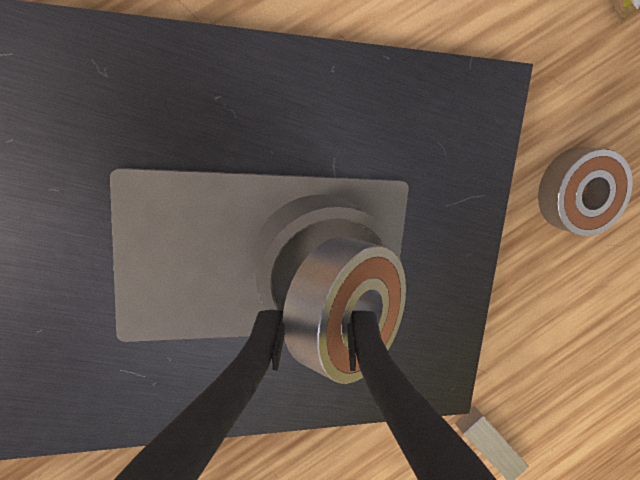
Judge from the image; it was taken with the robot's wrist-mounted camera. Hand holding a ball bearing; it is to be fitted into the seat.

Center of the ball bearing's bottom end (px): [332, 301]
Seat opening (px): [332, 279]
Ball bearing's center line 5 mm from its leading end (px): [343, 306]
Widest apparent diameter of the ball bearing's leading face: 135 px
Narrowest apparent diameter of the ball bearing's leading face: 81 px
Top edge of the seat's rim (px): [333, 220]
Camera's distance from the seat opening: 16.8 cm
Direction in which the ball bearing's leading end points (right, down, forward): [-0.73, -0.20, 0.65]
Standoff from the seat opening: 17.1 mm
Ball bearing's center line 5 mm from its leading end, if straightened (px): [336, 308]
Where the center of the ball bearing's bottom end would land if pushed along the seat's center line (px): [319, 283]
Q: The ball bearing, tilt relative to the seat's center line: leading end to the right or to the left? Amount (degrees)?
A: Left, 33 degrees
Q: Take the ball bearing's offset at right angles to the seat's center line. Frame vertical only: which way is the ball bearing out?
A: Toward the bottom
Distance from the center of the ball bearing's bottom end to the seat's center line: 5.1 mm
